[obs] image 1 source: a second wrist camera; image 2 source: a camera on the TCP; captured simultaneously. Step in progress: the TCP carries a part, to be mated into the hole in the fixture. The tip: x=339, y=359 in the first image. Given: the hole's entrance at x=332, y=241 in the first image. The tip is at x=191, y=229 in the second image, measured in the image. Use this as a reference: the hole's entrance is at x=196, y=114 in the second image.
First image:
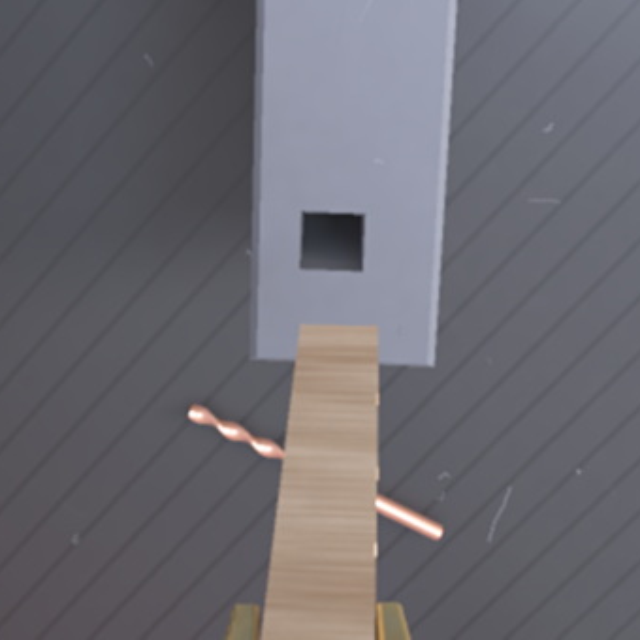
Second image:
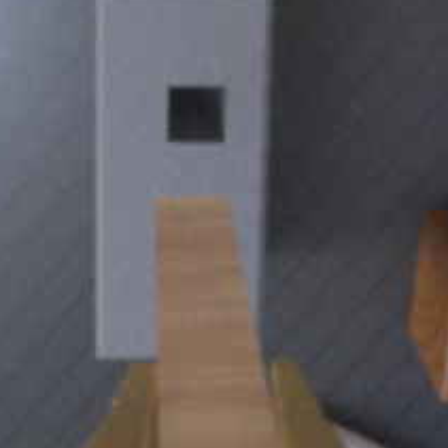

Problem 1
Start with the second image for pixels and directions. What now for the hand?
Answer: Shift the part 2 mm right and 5 mm toward the camera. Then guide it straight in.

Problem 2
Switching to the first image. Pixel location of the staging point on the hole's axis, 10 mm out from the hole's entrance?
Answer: x=331, y=275

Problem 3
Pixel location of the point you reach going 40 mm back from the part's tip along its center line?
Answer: x=323, y=606

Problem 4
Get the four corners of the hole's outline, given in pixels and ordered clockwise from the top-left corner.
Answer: x=300, y=211, x=365, y=213, x=363, y=271, x=299, y=269

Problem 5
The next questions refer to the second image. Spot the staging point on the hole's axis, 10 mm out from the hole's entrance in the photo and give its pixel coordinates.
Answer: x=197, y=131

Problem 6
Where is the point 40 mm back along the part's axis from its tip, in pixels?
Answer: x=208, y=397

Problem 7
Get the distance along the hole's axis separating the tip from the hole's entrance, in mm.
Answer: 39 mm

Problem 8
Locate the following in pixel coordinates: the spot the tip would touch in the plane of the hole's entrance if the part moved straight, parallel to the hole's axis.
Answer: x=188, y=144

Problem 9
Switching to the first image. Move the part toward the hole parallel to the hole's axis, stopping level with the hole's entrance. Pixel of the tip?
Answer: x=341, y=210

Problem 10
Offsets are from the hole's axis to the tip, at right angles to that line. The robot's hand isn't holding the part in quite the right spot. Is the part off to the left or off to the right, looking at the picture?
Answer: It's off to the right.

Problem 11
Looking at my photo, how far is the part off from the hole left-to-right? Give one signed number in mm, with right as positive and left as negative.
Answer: +1 mm
